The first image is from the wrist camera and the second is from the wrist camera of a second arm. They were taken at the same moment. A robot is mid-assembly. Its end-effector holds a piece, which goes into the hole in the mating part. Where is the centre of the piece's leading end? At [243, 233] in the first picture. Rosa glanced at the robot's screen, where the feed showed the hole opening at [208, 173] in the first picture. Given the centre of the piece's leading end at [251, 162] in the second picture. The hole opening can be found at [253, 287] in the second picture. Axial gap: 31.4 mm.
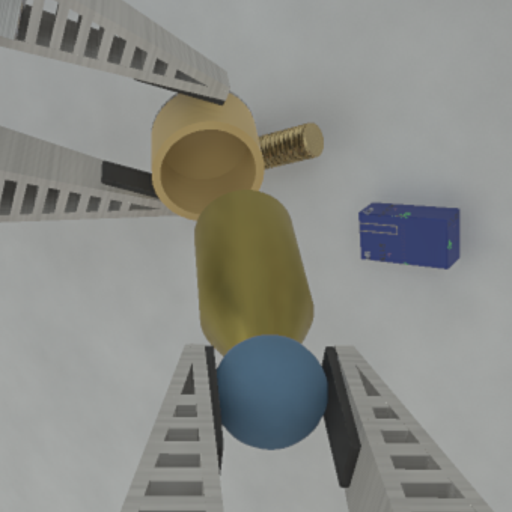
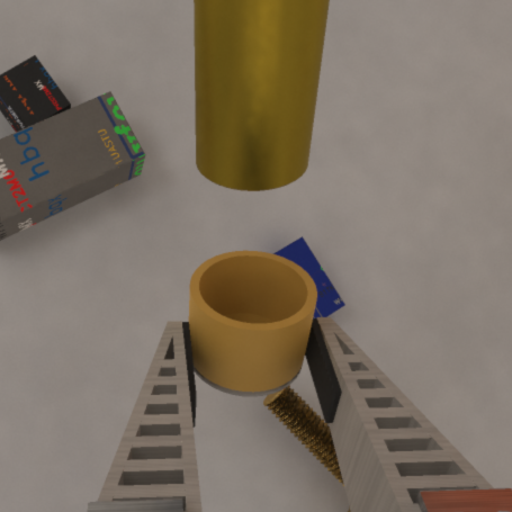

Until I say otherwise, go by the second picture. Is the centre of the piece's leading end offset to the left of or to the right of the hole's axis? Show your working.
Leading end at [251, 162], hole at [253, 287]
Gap along the axis ≈ 31.4 mm
Pushed straight in, it lands at [240, 271]
Its miss has a component of 14.6 px to the left
Scale that way ≈ 3.87 px/mm
Offset = 14.6 / 3.87 = 3.8 mm
=> Left
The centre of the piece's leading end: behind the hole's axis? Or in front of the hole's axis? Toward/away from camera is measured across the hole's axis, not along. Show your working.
The second picture: leading end at [251, 162], hole at [253, 287]
The first picture: leading end at [243, 233], hole at [208, 173]
Let g be the gap along the axis, d the offset away from the second picture's camera, and s the offset to the right in the second picture
s ≈ -3.8 mm
In the second picture it looks 28.4 mm out along the axis: 0.78 g + 0.62 d + 0.01 s = 28.4
In the first picture it looks 7.1 mm across the axis (right is positive): 0.79 d - 0.62 s = 7.1
Solving: g = 31.7 mm, d = 6.0 mm
=> Behind
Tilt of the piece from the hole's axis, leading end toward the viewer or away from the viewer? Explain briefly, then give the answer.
If it were straight, the piece would be seen about 63° from end-on
It's seen about 61° from end-on
Its rear end leans 63 - 61 = 2° toward the viewer, so its leading end points away from the viewer
=> Away
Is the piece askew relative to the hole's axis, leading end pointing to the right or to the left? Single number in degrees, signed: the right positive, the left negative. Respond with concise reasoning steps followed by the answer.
Leading end at [251, 162]
30 mm back along its center line: [259, 23]
If it were straight, that would be at [266, 21]
The difference has a component of 6.3 px to the left
At about 5.15 px/mm, that's 6.3 / 5.15 = 1.2 mm
Its rear end leans asin(1.2 / 30) = 2° that way, so its leading end points to the right
=> 2
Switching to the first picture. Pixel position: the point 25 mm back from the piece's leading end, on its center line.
[252, 287]
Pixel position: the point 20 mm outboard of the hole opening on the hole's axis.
[212, 210]
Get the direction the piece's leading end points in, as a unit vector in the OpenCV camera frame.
[0.00, -0.62, 0.79]
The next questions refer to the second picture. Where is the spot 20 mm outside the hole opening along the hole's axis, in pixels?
[261, 220]
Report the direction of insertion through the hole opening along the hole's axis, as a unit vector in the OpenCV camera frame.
[0.00, 0.74, 0.67]
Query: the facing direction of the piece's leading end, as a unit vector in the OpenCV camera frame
[0.05, 0.72, 0.69]
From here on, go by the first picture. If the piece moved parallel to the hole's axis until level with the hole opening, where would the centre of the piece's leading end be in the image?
[232, 172]
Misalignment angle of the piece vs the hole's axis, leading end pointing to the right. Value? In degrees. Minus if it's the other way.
0
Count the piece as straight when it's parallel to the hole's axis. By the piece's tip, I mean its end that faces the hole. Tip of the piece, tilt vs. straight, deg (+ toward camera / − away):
-3°
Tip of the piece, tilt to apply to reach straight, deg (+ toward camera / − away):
3°
